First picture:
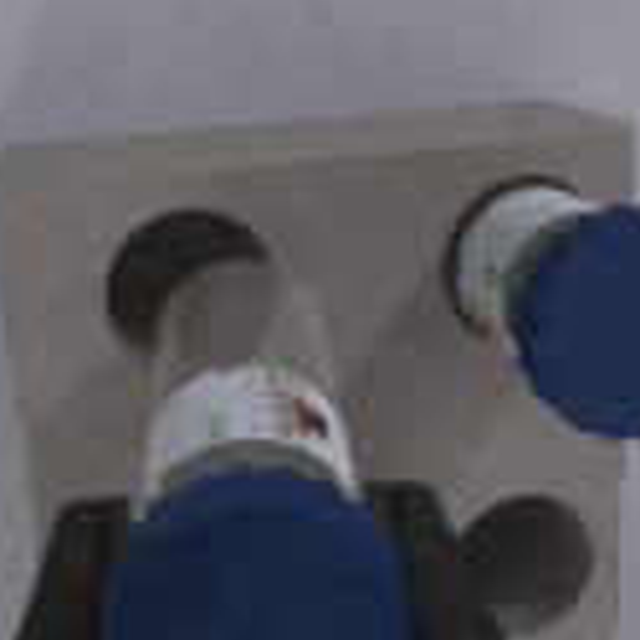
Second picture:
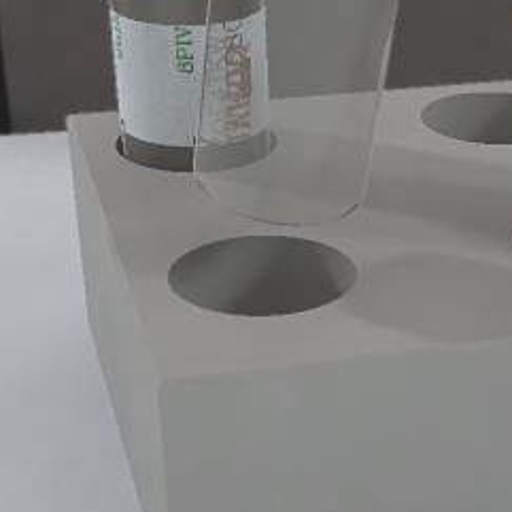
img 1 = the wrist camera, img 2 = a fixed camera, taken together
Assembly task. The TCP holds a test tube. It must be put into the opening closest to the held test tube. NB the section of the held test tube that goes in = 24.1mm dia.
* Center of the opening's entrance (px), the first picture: [192, 298]
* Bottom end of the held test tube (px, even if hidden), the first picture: [240, 337]
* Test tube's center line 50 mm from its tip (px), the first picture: [250, 505]
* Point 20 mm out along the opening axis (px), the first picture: [213, 331]
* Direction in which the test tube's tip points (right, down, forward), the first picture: [-0.05, -0.49, 0.87]
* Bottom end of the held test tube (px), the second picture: [279, 184]
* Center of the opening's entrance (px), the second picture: [263, 273]
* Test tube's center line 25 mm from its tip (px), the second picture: [301, 16]
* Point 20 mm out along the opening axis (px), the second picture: [257, 137]
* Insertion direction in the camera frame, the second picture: [-0.03, 0.84, 0.54]
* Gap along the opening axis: 11 mm
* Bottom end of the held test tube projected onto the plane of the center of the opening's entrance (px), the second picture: [282, 256]
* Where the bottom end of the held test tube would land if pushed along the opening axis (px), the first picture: [227, 319]
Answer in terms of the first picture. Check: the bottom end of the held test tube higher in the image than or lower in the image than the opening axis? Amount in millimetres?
Lower, 4 mm
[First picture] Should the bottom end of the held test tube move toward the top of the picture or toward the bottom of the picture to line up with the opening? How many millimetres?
Up, 4 mm
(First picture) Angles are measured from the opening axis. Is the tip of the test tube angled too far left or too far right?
Too far right
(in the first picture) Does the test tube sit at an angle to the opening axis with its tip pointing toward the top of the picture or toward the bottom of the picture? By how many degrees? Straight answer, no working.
Up, 7 deg
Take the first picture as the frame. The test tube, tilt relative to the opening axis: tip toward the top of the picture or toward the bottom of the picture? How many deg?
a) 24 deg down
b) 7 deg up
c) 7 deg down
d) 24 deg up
b
